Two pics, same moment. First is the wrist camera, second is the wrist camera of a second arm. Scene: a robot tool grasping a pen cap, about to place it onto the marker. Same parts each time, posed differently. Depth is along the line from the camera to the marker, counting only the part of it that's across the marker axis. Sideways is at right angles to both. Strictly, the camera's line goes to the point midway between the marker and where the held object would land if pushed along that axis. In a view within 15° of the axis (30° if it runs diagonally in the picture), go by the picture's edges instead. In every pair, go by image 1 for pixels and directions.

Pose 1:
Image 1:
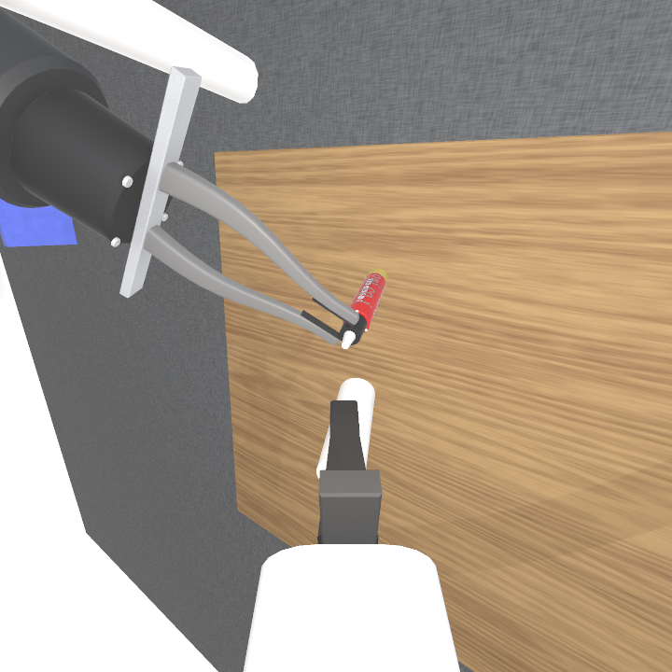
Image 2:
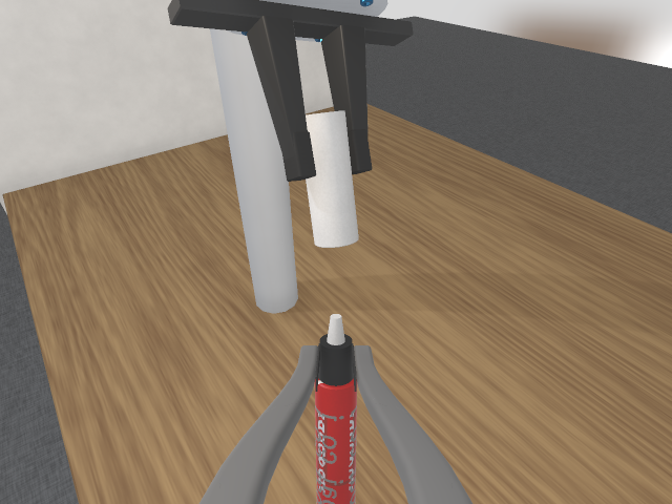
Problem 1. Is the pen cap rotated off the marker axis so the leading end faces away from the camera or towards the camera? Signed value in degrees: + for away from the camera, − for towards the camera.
+6
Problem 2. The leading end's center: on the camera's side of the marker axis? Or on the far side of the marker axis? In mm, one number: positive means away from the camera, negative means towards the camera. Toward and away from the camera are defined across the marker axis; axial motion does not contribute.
+5.7
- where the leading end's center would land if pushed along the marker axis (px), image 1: (367, 363)

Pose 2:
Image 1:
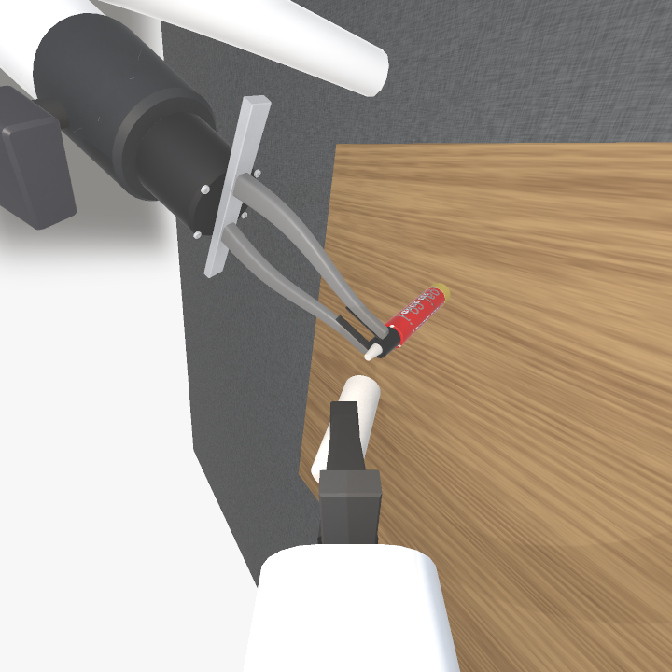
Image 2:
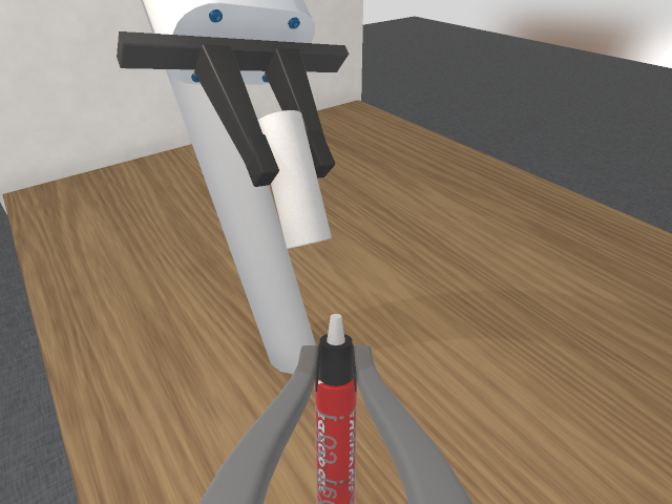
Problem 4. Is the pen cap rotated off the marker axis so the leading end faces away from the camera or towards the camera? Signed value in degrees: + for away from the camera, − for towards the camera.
+13
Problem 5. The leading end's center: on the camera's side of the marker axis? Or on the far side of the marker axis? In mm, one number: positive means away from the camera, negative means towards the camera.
-10.0
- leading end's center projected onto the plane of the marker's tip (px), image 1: (389, 363)

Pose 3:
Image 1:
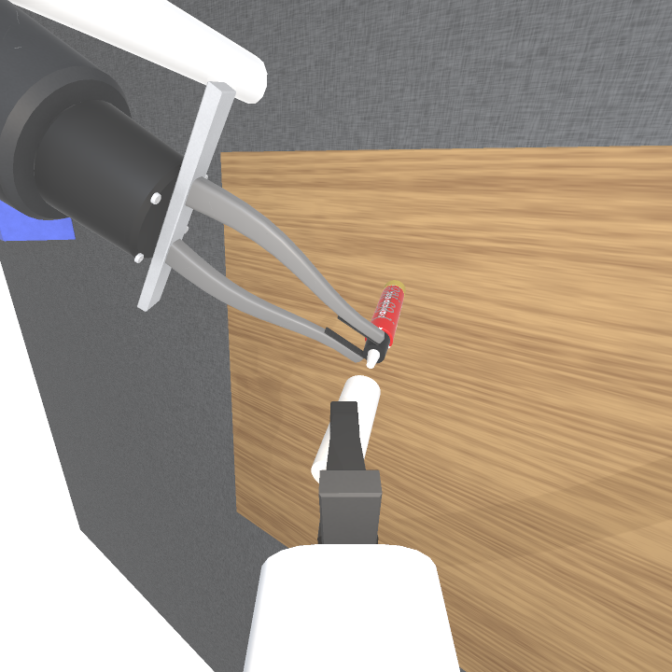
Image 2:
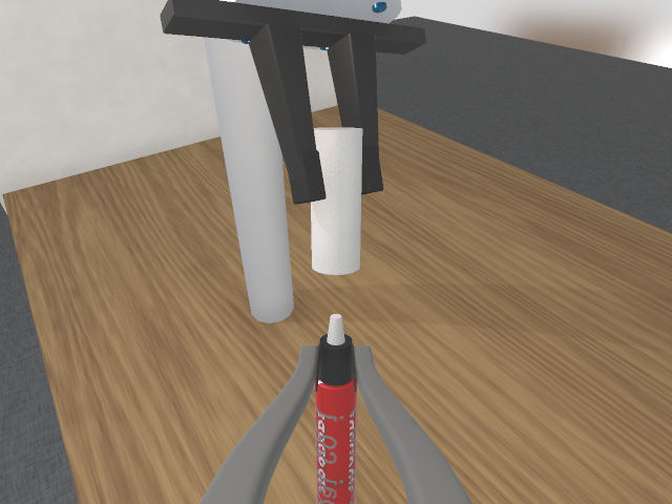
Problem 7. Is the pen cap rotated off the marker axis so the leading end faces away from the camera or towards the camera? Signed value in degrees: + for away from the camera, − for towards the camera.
0
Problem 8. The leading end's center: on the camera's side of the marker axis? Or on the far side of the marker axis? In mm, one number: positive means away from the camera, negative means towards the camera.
0.0
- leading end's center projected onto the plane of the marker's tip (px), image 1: (370, 365)

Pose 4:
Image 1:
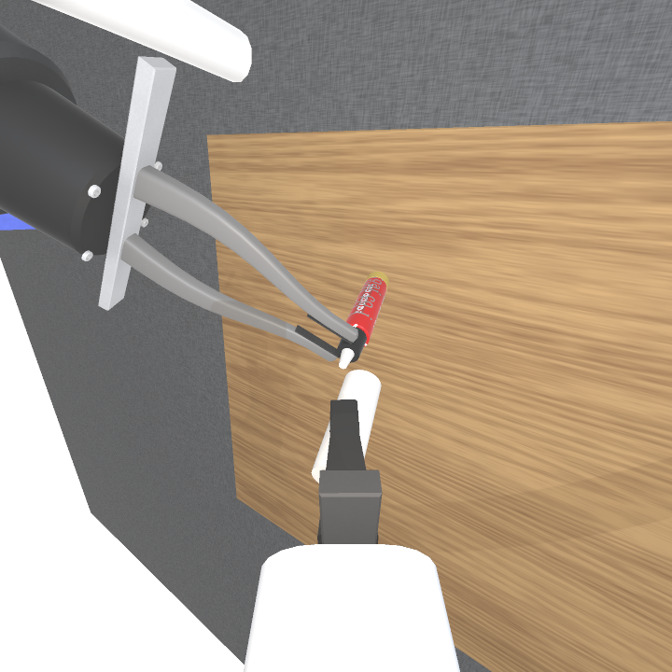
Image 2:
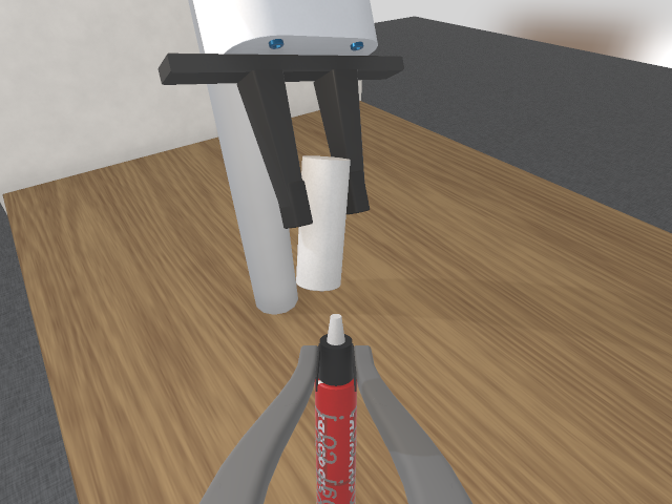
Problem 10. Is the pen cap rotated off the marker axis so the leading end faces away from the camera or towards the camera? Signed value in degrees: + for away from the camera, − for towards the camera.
-5
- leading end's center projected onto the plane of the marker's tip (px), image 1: (366, 370)
